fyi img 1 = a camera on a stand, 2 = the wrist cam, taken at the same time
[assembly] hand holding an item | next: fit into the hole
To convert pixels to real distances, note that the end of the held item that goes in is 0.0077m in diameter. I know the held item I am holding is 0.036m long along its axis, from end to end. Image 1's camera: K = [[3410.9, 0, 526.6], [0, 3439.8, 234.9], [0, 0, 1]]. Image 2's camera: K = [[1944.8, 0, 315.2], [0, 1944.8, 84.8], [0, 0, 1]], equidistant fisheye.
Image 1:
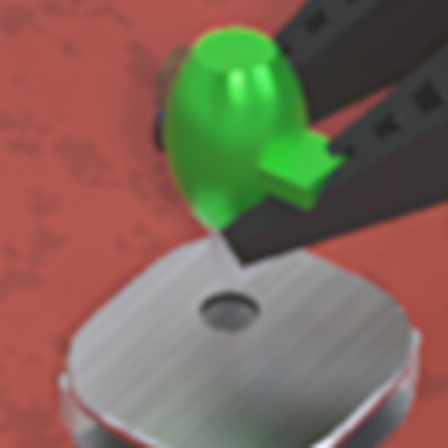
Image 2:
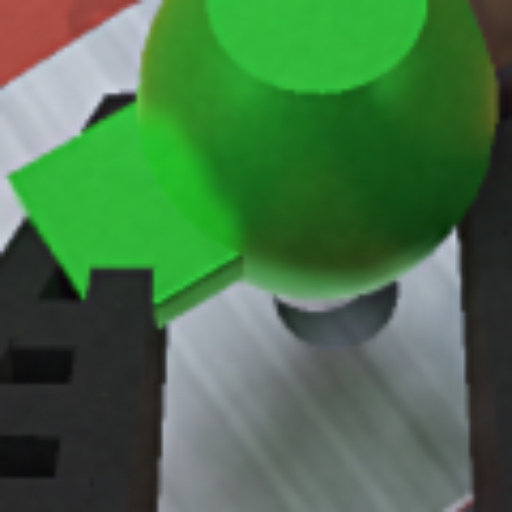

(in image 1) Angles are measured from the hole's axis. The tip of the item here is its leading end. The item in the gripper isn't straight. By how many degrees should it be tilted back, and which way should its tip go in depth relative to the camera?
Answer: 3°, tip away from the camera
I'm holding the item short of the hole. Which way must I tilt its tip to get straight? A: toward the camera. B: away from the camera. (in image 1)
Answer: B
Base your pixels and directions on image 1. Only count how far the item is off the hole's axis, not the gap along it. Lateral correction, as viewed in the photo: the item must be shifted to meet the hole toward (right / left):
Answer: Left
